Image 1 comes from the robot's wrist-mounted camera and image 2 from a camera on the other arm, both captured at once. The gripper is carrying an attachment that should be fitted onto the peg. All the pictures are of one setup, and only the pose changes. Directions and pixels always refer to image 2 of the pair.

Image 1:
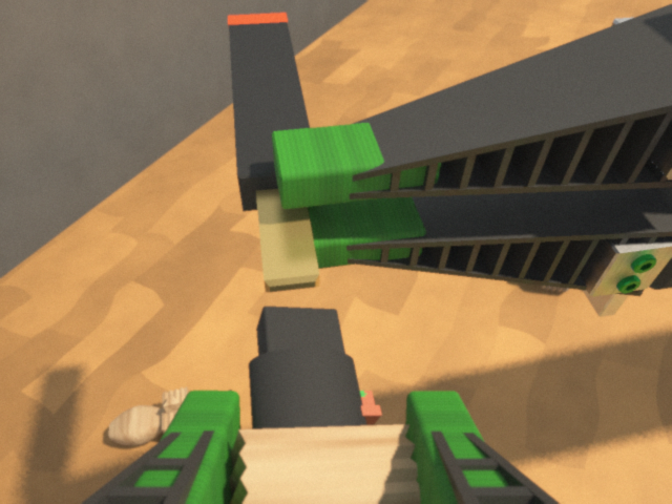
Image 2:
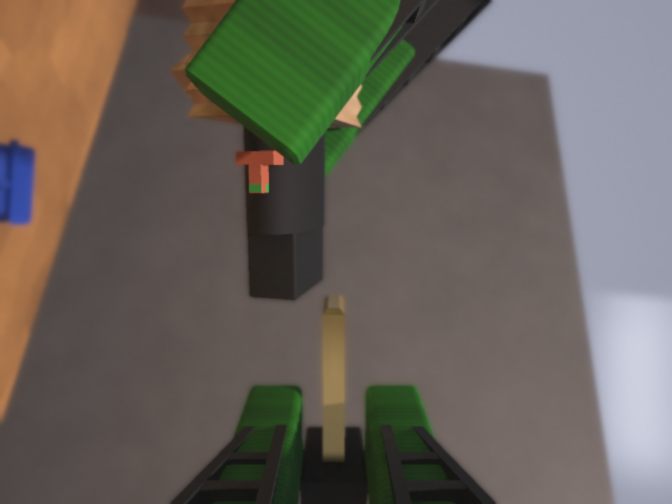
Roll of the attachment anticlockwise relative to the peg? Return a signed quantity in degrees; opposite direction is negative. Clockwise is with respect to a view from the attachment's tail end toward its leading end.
-15
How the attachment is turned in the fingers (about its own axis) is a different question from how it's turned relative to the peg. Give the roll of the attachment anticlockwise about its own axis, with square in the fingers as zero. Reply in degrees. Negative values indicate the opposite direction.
-15
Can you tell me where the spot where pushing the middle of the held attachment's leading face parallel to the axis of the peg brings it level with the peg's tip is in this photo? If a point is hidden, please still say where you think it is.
[288, 300]

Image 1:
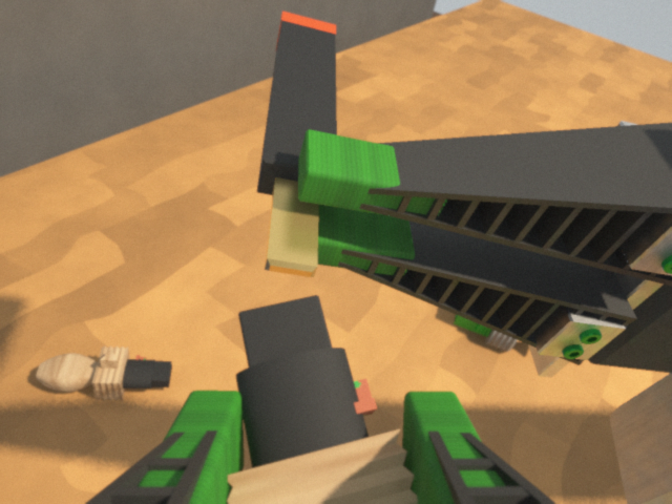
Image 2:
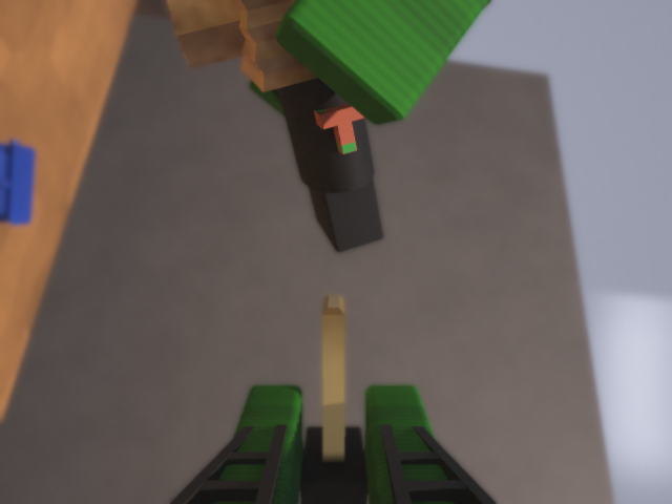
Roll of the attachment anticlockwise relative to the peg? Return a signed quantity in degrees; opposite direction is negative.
13
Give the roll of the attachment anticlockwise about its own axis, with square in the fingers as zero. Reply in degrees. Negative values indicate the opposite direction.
-3
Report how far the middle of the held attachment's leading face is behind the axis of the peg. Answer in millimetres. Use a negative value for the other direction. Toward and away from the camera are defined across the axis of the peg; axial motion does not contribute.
2
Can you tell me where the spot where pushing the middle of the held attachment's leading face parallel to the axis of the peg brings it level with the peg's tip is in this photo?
[347, 297]

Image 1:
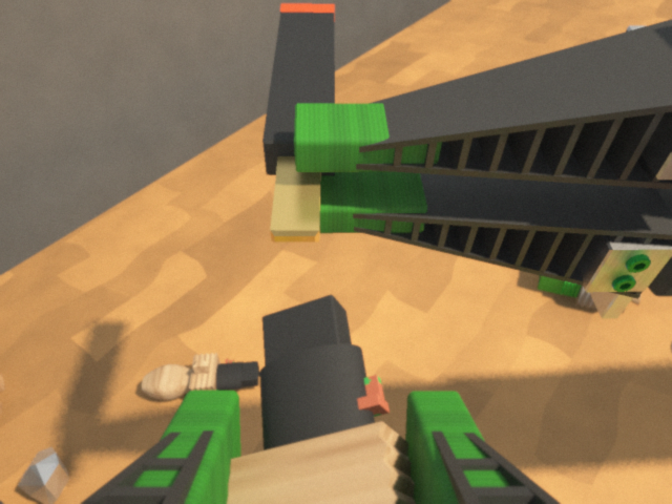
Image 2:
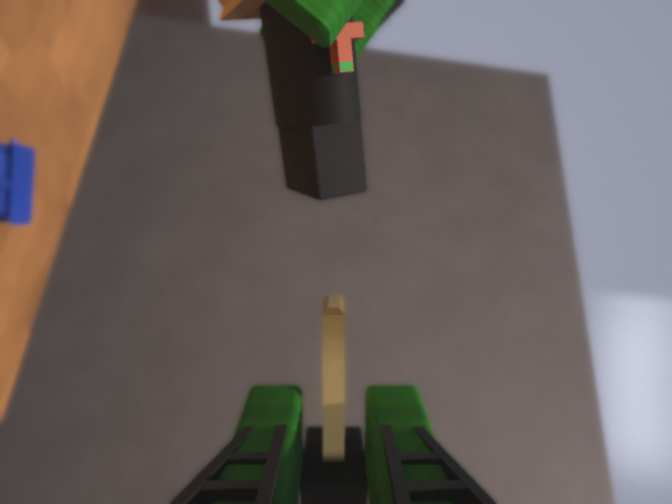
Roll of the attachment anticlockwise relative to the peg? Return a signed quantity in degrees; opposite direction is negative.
23
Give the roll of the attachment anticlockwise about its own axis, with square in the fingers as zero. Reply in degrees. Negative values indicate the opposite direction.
23
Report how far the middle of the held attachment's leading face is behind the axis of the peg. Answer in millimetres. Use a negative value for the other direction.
-3
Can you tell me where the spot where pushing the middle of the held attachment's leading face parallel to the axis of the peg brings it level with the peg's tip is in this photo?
[324, 304]
